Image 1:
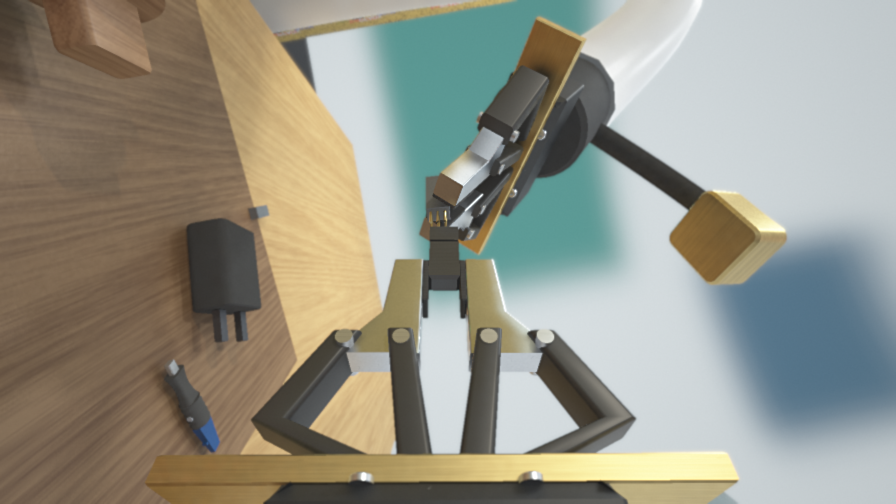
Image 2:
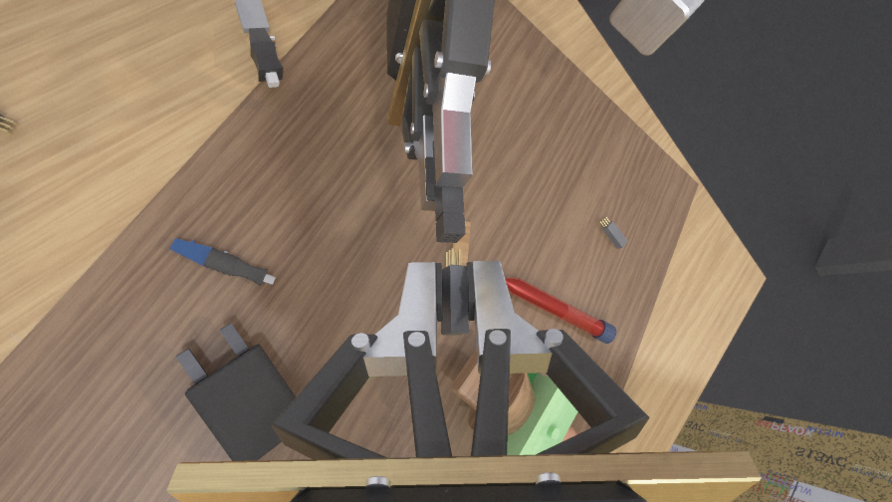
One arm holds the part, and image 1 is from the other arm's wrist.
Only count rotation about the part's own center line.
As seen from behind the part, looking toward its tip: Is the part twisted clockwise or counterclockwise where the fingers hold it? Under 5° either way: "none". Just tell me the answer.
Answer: Clockwise
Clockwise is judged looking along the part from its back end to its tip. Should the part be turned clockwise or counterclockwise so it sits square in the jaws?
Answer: Counterclockwise
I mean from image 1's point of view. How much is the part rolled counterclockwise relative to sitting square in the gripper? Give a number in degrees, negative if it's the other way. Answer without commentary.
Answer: 23
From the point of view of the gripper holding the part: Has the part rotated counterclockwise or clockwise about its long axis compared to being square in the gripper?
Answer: Clockwise
